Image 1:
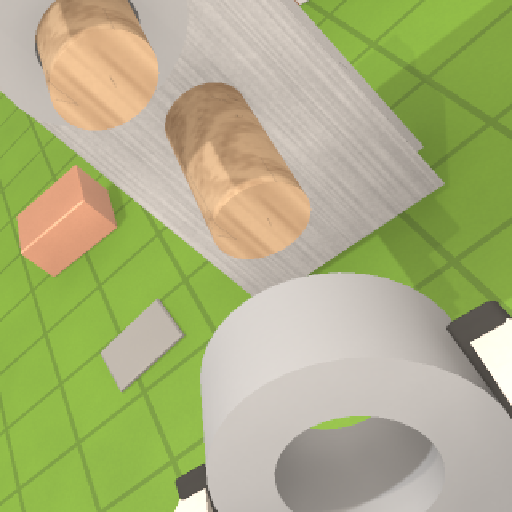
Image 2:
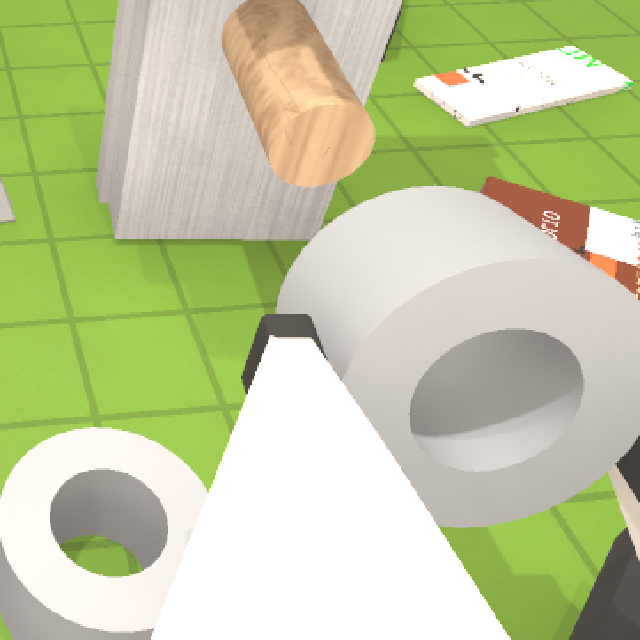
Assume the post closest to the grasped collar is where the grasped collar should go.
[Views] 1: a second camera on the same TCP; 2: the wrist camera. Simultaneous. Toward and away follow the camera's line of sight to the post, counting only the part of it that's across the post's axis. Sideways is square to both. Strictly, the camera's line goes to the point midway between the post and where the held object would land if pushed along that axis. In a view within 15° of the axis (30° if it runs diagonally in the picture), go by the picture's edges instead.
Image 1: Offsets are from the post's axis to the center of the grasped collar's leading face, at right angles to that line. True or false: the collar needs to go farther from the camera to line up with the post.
True

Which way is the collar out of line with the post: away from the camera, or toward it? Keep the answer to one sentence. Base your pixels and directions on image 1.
It is out of line toward the camera.

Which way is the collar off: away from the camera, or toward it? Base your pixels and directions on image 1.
toward

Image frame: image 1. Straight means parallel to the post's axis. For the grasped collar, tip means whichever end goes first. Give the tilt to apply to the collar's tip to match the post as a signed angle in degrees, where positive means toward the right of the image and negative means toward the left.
-5°

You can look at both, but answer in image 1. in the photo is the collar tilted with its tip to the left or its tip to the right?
right

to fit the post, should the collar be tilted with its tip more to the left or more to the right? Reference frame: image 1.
left

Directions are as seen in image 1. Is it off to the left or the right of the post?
left

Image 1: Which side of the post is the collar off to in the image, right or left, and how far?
Left, 2.3 mm

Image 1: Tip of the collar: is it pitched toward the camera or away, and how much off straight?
Away, 18°

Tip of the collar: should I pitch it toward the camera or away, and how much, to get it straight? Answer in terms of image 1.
Toward, 18°

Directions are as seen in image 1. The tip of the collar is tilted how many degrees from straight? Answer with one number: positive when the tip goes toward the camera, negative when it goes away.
-18°
